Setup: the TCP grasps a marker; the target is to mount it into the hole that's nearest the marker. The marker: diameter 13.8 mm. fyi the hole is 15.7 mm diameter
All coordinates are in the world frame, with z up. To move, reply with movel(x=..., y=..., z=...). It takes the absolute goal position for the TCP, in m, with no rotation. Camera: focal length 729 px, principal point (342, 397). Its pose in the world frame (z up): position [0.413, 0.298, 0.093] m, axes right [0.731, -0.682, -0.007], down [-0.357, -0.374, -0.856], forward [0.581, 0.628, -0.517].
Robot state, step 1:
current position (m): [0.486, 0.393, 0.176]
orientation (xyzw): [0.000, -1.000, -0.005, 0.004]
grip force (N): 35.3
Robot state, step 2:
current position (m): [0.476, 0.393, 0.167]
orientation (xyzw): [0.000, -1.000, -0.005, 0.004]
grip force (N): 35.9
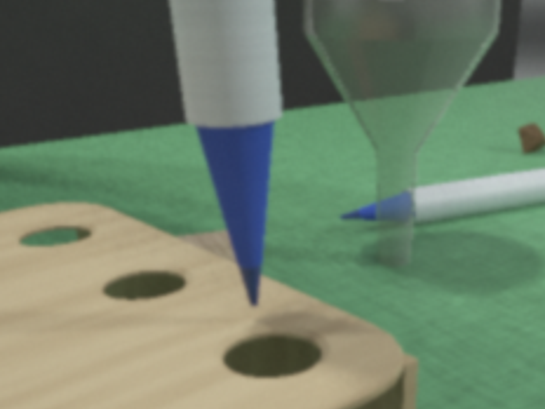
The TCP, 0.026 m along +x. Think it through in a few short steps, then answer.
Now at [0.476, 0.393, 0.167]
Move by [0.026, 0.000, 0.000]
x: 0.476 + 0.026 = 0.502
y: 0.393 + 0.000 = 0.393
z: 0.167 + 0.000 = 0.167
=> movel(x=0.502, y=0.393, z=0.167)
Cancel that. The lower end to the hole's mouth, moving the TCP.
movel(x=0.471, y=0.382, z=0.164)
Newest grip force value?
35.9 N
